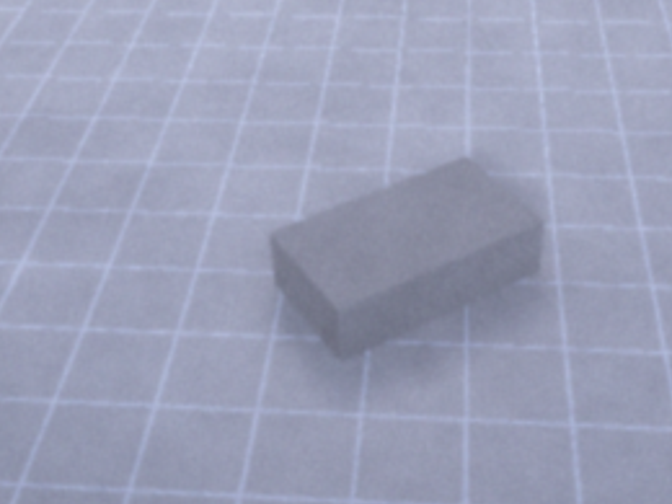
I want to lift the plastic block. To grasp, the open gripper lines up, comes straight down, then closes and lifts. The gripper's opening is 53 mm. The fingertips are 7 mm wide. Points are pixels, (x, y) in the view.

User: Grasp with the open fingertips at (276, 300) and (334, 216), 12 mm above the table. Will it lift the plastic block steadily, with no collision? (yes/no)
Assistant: no
